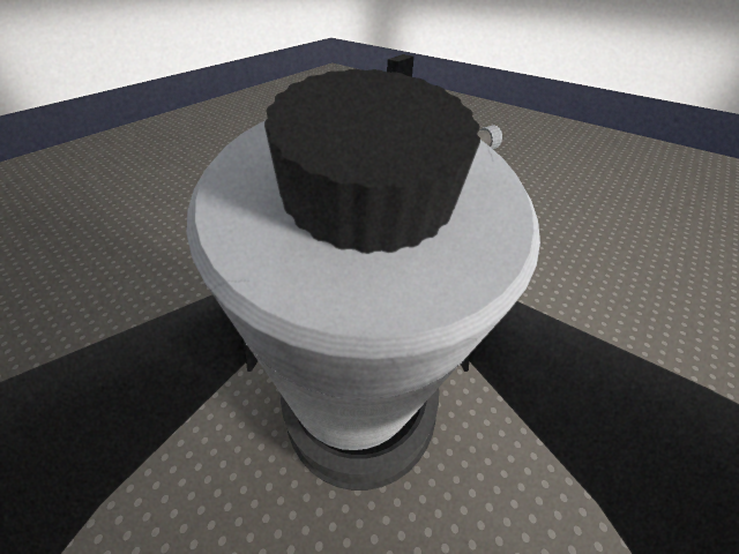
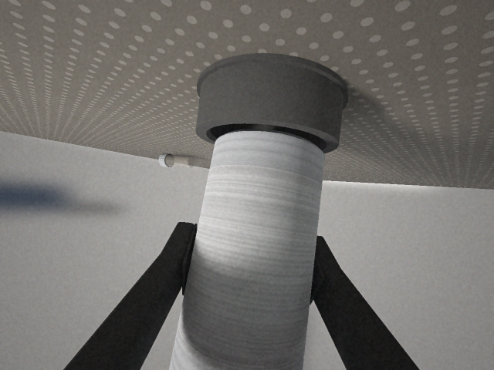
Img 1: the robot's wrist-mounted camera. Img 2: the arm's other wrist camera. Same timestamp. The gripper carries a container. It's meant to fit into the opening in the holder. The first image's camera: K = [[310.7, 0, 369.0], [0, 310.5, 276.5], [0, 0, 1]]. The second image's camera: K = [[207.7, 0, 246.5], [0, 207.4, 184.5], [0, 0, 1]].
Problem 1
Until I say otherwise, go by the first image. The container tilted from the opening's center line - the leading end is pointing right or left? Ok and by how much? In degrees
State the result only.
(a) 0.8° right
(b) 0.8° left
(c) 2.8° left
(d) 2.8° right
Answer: c

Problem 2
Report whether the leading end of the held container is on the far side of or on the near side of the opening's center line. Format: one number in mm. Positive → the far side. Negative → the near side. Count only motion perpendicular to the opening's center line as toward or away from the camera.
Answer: 0

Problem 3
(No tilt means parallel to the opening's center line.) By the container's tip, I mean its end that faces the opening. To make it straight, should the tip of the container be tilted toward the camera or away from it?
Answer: The tip should be tilted 8.6° toward the camera.

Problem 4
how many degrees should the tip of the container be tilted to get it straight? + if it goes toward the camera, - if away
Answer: +8.6°

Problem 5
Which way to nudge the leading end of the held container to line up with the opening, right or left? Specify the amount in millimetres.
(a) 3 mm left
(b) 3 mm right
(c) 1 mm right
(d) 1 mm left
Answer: b

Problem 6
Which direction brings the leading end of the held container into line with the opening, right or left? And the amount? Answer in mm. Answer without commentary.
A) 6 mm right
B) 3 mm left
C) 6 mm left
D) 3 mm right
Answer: D
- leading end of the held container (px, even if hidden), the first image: (354, 379)
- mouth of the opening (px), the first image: (360, 383)
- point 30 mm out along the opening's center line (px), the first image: (358, 352)
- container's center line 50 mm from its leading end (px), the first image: (357, 336)
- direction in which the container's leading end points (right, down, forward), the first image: [-0.06, 0.56, 0.82]
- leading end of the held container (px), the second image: (268, 151)
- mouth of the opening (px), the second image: (264, 143)
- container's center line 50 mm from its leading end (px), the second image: (254, 242)
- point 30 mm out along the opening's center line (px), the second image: (258, 196)
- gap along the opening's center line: 5 mm
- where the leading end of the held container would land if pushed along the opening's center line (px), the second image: (269, 143)
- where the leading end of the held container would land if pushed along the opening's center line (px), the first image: (354, 383)

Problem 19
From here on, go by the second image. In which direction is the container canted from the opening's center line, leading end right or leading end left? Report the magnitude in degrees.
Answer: right, 2.2°

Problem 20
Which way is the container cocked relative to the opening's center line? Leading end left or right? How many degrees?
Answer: right, 2.2°
